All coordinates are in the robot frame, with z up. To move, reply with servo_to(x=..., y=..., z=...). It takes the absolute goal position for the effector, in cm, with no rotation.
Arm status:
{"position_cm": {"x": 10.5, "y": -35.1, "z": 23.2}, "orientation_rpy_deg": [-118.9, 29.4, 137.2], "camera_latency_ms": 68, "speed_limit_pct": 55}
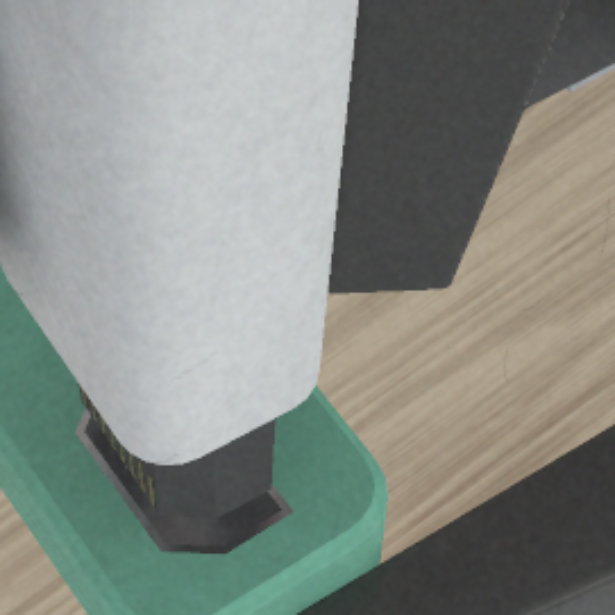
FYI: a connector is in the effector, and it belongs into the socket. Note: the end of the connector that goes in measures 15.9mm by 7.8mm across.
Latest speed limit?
55%
